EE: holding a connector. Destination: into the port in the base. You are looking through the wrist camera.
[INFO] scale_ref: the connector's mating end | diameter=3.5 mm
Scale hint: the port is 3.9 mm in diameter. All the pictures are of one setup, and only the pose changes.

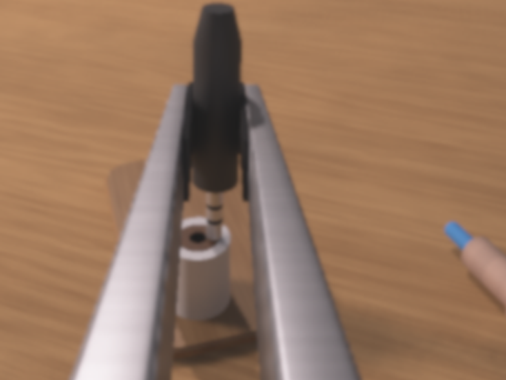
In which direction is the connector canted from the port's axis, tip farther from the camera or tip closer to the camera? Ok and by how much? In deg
0°

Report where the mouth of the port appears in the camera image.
(198, 237)

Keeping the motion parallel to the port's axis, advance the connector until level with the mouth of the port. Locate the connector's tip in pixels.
(214, 237)

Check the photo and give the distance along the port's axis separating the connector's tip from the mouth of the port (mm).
0.2

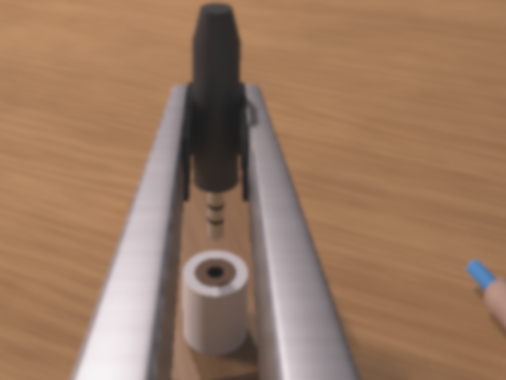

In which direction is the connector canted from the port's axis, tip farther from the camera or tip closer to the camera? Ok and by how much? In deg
0°

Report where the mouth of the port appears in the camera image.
(215, 272)

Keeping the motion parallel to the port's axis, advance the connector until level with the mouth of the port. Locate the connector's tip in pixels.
(215, 266)

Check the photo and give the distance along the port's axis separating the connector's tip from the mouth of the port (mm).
7.6

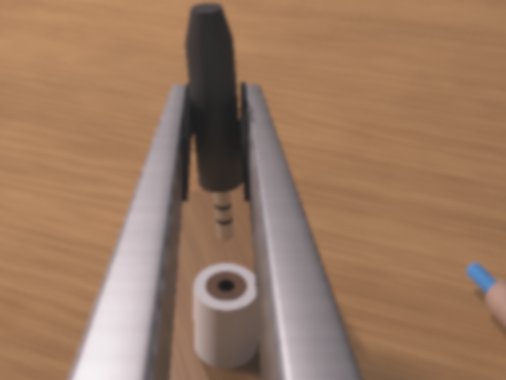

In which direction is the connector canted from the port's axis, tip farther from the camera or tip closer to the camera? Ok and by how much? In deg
0°

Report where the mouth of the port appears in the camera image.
(226, 285)

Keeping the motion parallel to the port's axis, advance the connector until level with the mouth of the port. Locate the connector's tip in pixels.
(225, 280)

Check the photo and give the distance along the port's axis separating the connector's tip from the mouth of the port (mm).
11.2

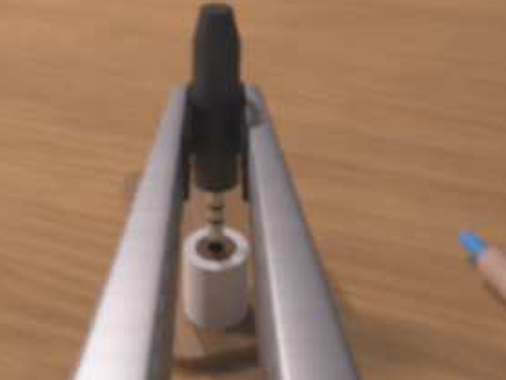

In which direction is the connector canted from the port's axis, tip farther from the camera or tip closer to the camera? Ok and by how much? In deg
0°

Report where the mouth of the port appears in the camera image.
(215, 247)

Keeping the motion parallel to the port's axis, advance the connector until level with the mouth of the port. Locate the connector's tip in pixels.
(215, 247)

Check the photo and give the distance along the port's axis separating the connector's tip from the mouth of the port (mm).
2.6

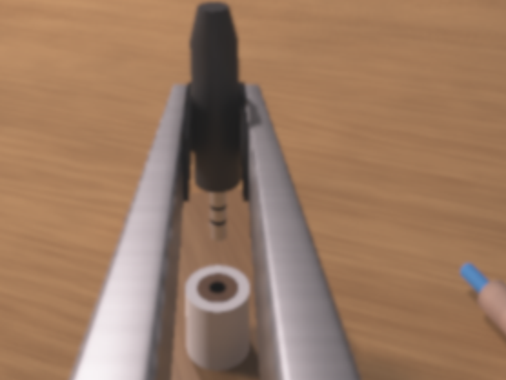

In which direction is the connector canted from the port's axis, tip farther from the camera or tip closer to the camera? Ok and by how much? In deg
1° closer

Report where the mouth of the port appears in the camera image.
(217, 287)

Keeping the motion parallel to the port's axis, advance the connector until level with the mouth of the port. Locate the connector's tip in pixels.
(219, 284)

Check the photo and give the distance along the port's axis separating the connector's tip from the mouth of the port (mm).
11.8

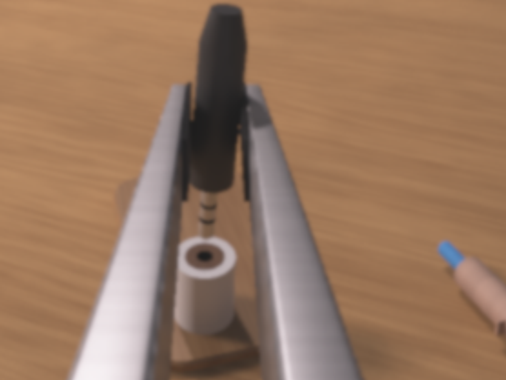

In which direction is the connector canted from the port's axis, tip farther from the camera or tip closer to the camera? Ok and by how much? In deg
1° farther

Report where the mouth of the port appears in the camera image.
(204, 256)

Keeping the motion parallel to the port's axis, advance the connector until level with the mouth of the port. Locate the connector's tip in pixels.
(205, 273)

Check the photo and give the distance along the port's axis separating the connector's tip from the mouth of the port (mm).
9.6

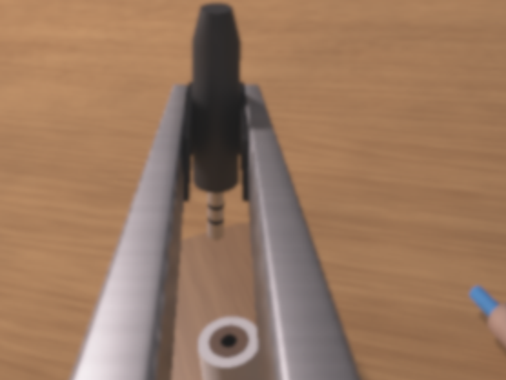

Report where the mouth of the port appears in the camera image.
(228, 341)

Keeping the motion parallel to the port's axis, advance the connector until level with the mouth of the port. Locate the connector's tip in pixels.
(229, 337)

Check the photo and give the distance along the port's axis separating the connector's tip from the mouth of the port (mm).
26.8
